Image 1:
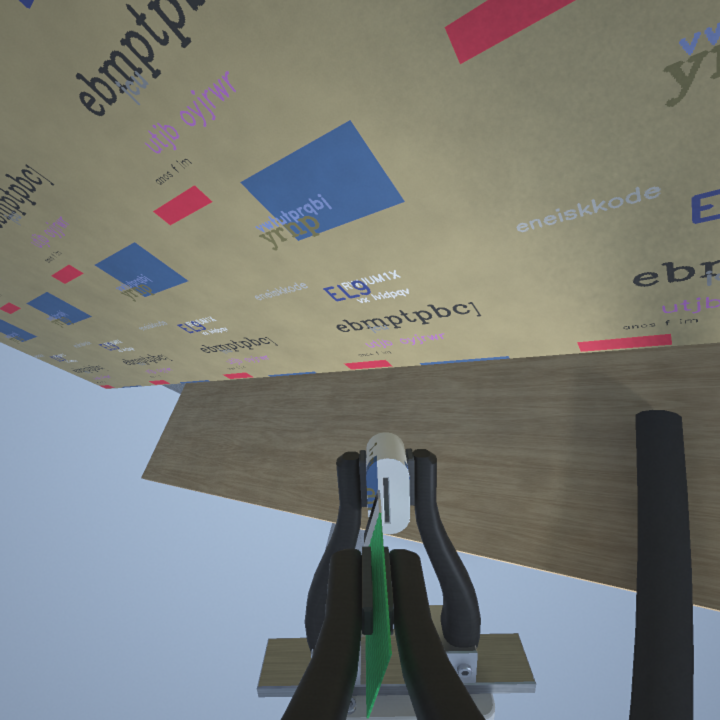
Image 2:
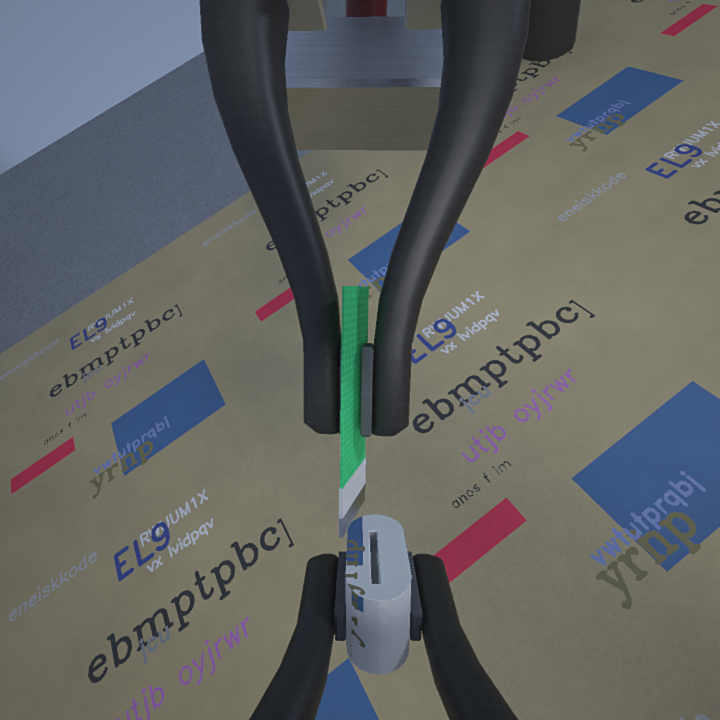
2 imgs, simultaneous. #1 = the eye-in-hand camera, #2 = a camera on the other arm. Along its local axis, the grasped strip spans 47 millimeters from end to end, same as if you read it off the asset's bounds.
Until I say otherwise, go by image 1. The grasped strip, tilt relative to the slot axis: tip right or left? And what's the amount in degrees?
Left, 1.0°
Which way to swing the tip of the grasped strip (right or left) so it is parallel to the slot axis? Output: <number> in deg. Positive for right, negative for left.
1.0
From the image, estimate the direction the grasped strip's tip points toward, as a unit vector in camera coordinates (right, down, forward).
[0.00, -0.27, 0.96]
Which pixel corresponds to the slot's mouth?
(386, 500)
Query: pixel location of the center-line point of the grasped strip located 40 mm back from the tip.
(377, 648)
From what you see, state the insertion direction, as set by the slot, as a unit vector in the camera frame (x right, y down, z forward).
[0.02, -0.30, 0.95]
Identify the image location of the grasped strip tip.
(371, 512)
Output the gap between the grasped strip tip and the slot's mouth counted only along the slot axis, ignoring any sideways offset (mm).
7.4 mm
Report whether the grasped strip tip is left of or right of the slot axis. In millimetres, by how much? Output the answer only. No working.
Left, 4.4 mm
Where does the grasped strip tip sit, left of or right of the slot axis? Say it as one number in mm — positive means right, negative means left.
-4.4
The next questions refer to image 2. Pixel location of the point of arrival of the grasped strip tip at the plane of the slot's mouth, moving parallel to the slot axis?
(353, 548)
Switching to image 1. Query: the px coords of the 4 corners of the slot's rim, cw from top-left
(382, 478), (388, 477), (389, 523), (384, 523)
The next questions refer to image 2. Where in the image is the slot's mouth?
(374, 554)
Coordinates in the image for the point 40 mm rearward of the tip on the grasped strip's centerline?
(356, 323)
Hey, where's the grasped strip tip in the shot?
(352, 517)
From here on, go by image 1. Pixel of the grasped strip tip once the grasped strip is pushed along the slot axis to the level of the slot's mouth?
(371, 496)
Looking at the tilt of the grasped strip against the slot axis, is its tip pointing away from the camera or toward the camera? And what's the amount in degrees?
Away, 1.8°
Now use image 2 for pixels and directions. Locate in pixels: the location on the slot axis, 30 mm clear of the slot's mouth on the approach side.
(375, 416)
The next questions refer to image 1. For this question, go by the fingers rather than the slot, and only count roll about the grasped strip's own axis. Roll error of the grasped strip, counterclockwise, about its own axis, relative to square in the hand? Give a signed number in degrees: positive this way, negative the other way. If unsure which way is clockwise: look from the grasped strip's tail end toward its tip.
-14.2
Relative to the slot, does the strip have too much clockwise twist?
Yes.
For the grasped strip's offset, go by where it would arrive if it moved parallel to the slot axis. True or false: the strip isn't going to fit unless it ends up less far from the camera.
False
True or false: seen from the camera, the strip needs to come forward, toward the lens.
False
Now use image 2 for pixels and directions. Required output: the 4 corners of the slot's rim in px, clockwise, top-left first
(369, 530), (376, 530), (379, 582), (371, 582)
